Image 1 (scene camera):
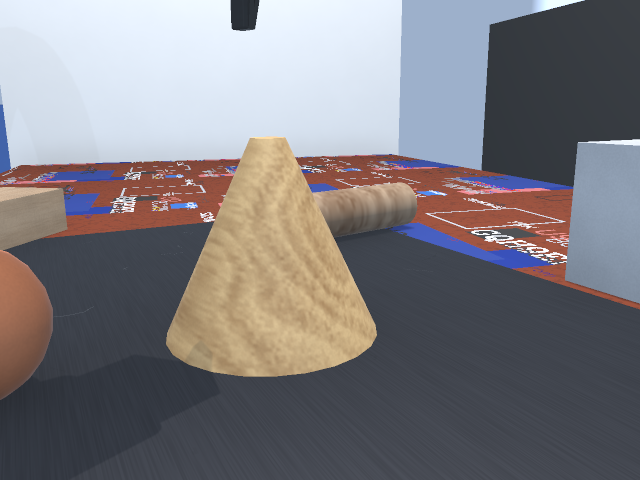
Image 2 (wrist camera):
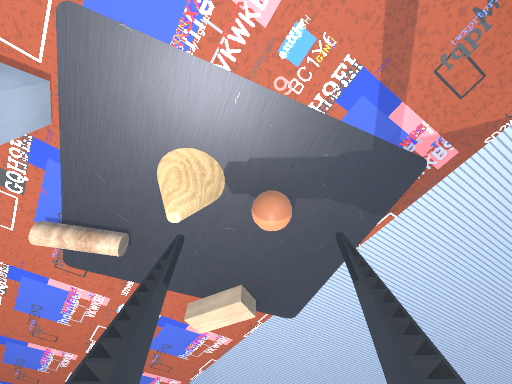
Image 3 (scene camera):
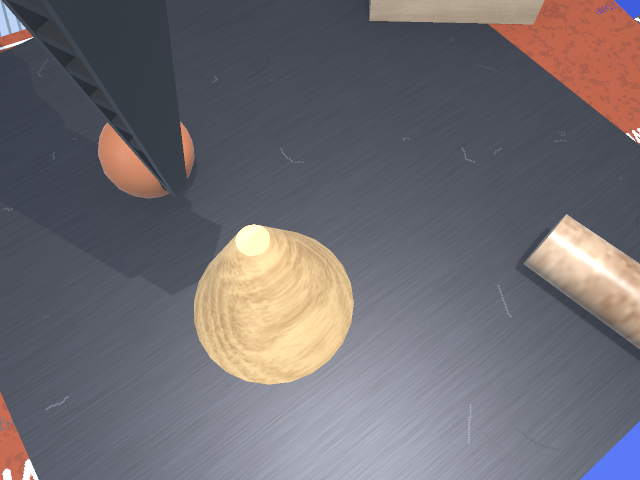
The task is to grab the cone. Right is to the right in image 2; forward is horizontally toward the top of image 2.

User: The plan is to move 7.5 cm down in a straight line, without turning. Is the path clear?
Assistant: No.
